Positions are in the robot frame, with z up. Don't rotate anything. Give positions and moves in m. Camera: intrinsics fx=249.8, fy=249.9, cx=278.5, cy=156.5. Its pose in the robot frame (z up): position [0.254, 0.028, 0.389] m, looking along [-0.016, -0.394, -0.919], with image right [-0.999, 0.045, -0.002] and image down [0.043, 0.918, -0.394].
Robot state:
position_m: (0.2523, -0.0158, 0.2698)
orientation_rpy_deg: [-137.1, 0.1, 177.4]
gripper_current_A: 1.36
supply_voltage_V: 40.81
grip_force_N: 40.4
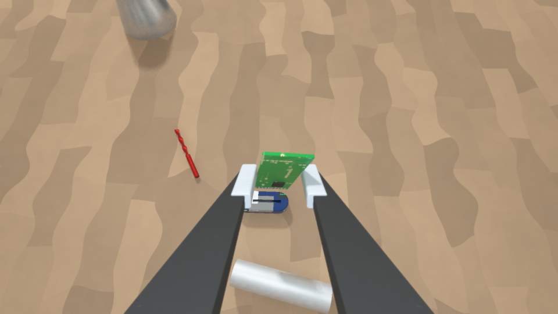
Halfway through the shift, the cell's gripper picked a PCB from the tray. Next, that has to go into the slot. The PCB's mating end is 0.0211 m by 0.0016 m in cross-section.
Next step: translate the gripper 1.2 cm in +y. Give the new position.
(0.2523, -0.0038, 0.2698)
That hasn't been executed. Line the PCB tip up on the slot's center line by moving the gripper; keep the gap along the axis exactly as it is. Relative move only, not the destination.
(0.0042, -0.0005, 0.0000)
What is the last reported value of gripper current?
1.36 A
